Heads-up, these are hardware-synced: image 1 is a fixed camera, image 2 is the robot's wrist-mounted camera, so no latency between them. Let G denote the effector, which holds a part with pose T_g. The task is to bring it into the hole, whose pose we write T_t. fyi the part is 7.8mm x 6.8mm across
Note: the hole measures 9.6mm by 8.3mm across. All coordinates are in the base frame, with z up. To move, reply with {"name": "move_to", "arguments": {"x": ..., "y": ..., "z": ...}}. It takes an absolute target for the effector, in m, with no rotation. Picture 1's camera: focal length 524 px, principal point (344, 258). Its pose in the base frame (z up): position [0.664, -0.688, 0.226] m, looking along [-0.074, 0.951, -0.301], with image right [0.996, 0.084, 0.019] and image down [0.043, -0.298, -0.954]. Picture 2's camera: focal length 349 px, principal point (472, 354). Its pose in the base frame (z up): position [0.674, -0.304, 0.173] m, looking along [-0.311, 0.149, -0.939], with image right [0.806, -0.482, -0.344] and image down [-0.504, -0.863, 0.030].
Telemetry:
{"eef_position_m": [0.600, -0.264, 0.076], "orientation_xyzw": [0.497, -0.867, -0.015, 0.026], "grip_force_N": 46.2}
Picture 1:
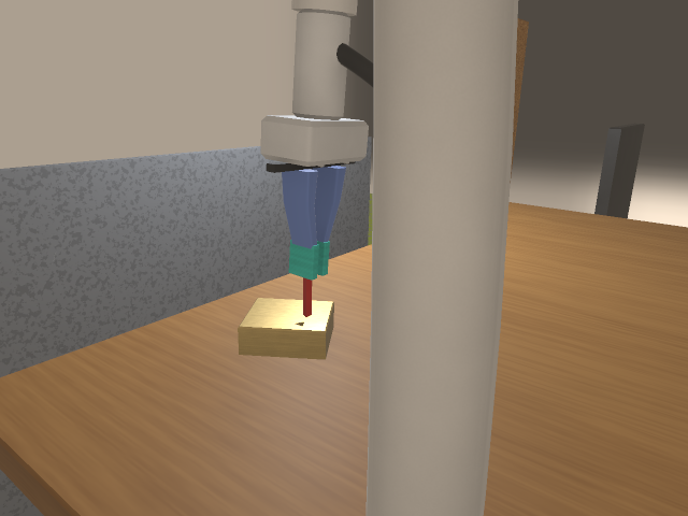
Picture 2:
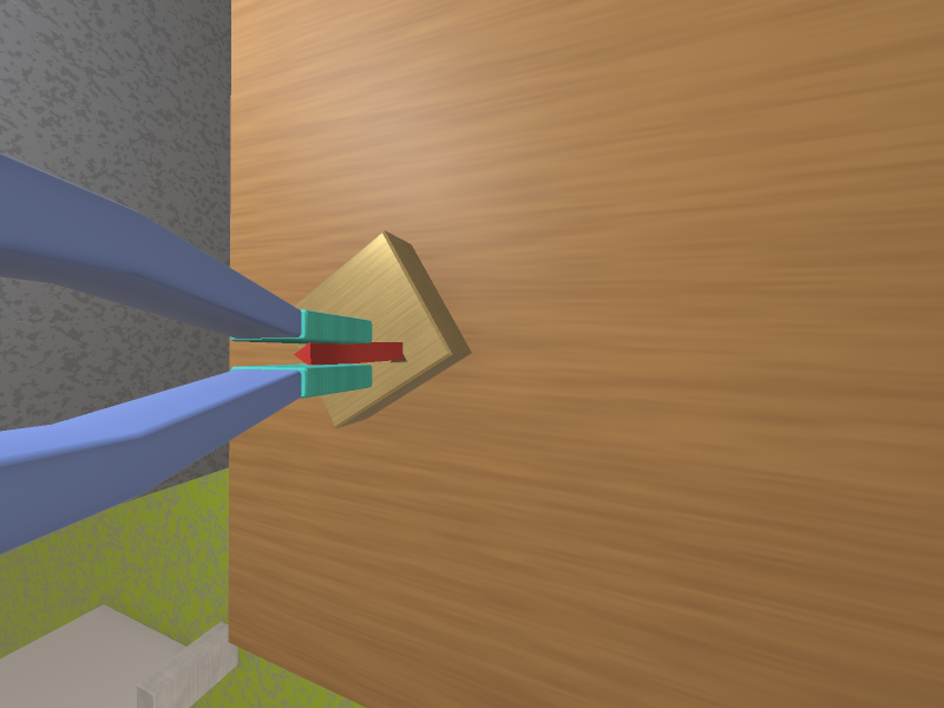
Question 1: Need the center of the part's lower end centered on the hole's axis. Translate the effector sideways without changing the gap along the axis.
{"name": "move_to", "arguments": {"x": 0.594, "y": -0.264, "z": 0.076}}
